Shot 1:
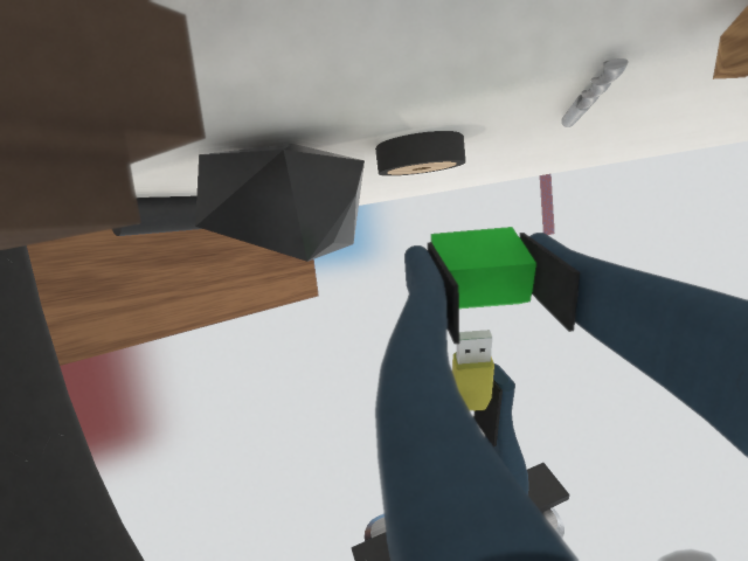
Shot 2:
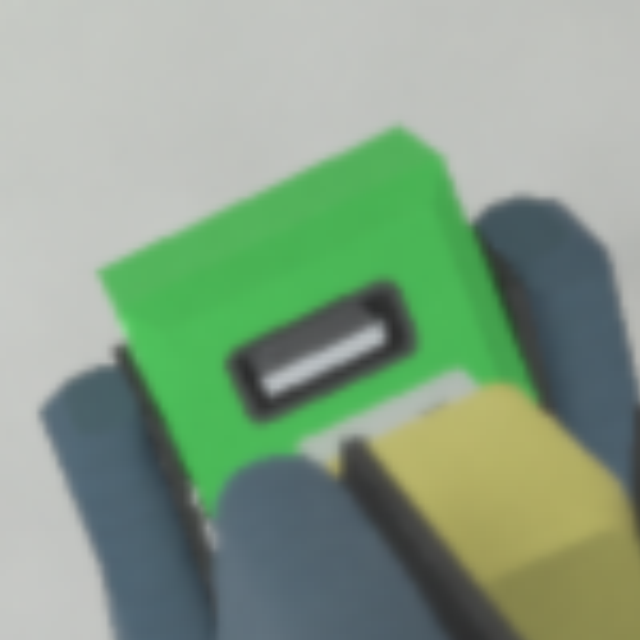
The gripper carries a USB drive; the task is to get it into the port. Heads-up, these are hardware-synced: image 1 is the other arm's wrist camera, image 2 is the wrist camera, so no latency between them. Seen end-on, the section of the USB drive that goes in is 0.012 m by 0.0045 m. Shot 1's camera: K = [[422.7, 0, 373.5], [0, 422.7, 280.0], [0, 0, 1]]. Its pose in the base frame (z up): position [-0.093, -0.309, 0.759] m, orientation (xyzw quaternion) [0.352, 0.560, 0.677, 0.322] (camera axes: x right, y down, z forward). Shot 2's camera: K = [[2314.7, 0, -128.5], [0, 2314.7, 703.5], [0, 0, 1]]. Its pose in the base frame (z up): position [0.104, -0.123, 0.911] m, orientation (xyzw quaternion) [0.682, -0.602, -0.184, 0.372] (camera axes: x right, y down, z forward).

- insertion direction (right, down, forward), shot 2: [-0.03, -0.40, 0.92]
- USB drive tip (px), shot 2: [389, 433]
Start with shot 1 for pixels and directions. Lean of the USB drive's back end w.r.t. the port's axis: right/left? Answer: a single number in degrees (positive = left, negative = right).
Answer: 0
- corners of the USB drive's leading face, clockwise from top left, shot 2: [295, 442], [460, 366], [483, 424], [319, 499]
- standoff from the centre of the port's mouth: 21.0 mm
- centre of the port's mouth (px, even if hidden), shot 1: [477, 286]
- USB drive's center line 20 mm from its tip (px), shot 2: [469, 529]
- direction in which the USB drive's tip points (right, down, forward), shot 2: [-0.04, -0.40, 0.92]
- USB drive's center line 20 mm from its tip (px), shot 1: [472, 374]
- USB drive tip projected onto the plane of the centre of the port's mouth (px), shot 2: [323, 354]
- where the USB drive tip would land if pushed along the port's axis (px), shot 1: [477, 286]
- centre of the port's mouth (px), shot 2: [322, 352]
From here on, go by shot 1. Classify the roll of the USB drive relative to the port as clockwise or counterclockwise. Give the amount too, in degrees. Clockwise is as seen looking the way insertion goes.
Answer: 0°
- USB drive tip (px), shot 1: [474, 334]
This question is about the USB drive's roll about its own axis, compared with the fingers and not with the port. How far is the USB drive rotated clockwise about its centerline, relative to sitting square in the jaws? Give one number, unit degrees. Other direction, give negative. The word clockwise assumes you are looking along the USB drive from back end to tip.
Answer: -20
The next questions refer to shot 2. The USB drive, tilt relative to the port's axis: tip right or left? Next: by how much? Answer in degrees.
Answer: 0°
